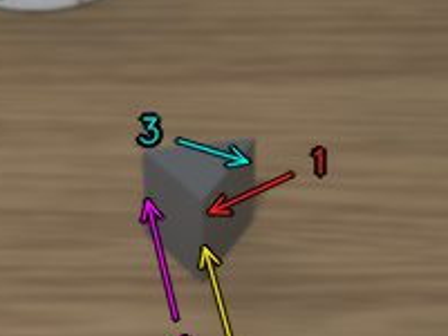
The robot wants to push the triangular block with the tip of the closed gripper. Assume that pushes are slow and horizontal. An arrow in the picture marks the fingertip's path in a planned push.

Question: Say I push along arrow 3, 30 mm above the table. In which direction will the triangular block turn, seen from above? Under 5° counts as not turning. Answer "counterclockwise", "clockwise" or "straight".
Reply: clockwise
